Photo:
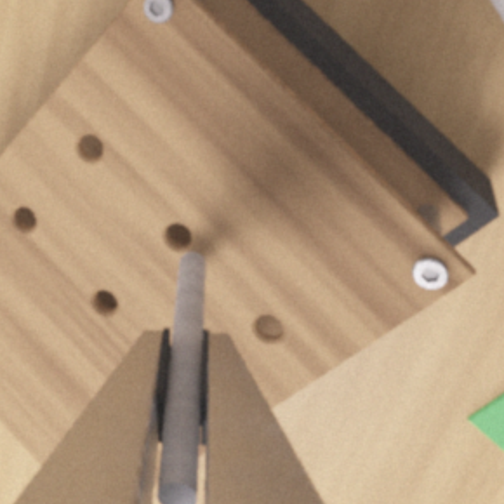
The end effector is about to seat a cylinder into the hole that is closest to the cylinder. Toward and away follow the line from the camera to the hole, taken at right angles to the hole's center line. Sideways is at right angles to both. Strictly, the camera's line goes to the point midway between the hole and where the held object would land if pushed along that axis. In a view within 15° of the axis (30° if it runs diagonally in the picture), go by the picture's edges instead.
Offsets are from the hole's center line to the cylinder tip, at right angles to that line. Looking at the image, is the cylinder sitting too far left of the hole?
No
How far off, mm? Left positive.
-5.5 mm
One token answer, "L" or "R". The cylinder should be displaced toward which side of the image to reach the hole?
L
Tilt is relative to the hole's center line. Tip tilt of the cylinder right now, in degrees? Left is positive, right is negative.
+16°
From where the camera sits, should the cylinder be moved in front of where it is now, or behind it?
in front
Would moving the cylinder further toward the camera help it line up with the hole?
Yes
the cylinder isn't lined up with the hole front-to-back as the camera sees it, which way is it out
back, away from the camera
